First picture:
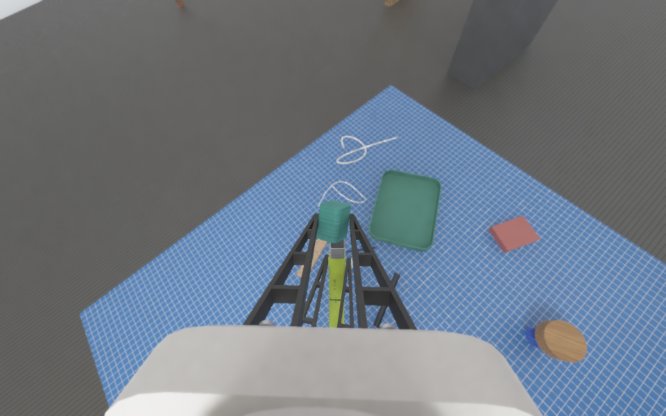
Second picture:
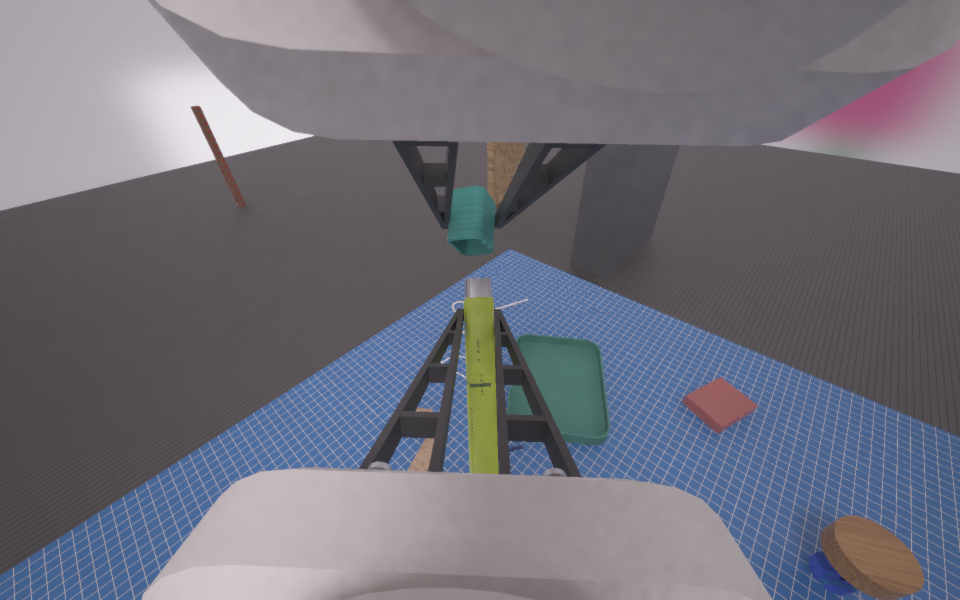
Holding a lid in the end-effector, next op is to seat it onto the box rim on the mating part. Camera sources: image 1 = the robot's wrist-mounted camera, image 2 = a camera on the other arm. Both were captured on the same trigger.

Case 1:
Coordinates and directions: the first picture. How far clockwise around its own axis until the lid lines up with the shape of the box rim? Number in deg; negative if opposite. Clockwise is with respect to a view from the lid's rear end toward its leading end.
-28
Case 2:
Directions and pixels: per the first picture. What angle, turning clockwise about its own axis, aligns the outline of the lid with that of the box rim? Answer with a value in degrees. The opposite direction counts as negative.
-28
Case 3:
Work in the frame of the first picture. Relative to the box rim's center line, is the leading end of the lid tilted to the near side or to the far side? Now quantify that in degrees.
8° to the near side
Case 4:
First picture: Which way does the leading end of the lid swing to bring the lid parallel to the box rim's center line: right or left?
Right
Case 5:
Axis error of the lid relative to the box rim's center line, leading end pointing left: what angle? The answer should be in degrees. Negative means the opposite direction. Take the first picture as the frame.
6
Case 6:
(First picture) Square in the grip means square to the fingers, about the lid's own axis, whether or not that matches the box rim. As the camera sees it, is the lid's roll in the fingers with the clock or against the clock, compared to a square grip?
with the clock
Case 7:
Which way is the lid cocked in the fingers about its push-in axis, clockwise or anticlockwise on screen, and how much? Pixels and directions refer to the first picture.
clockwise, 27°
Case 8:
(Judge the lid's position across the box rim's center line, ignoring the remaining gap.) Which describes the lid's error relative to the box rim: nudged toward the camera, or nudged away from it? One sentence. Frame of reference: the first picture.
It's nudged toward the camera.
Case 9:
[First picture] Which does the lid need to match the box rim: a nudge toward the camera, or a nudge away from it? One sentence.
It needs a nudge away from the camera.
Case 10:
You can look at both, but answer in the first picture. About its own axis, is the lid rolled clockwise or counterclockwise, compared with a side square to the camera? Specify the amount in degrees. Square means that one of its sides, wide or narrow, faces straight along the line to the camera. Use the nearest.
26° clockwise
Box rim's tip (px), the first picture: x=337, y=243
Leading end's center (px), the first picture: x=331, y=236
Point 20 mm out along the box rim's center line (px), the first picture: x=337, y=221
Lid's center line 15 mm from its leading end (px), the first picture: x=334, y=217
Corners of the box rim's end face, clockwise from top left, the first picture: x=330, y=238, x=344, y=238, x=345, y=249, x=329, y=248
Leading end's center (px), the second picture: x=470, y=247
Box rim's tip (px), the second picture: x=477, y=280
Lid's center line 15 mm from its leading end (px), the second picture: x=472, y=217
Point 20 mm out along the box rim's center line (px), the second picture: x=475, y=241
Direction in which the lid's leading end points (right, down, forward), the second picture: [-0.05, 0.97, -0.22]
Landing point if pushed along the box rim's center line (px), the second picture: x=472, y=276
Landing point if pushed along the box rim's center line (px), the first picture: x=331, y=252
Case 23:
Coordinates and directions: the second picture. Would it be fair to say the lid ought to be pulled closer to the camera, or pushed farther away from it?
pushed
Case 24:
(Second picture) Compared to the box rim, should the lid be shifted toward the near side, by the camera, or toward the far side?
Toward the far side, 14.6 mm.
